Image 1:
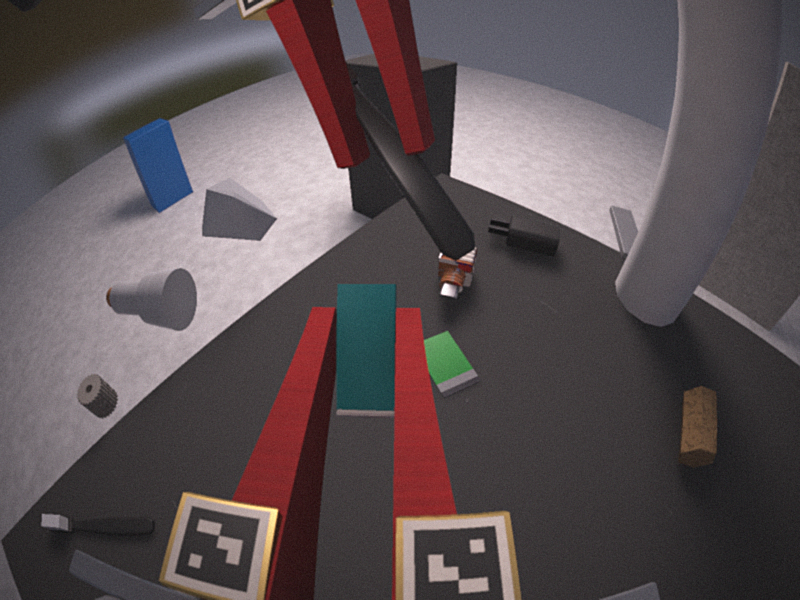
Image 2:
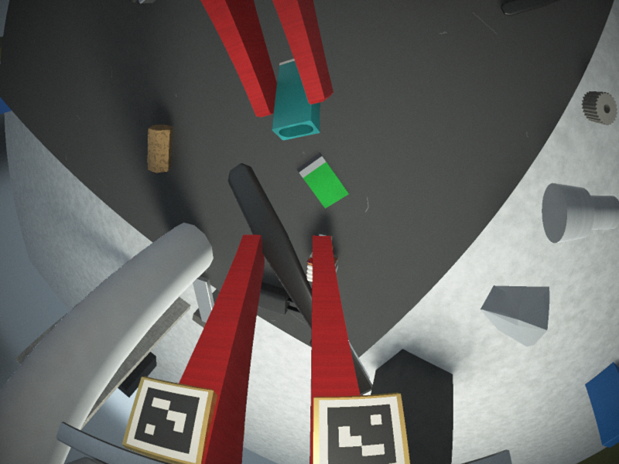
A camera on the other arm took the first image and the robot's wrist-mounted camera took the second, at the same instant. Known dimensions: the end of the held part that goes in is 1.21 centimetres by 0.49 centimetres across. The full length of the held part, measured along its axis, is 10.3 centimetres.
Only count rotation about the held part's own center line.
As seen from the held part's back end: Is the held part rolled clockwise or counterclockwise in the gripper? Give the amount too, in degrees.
counterclockwise, 17°

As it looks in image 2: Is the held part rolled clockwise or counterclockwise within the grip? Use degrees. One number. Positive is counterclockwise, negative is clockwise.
+17

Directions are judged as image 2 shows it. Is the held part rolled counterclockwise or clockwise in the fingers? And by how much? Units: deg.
counterclockwise, 17°
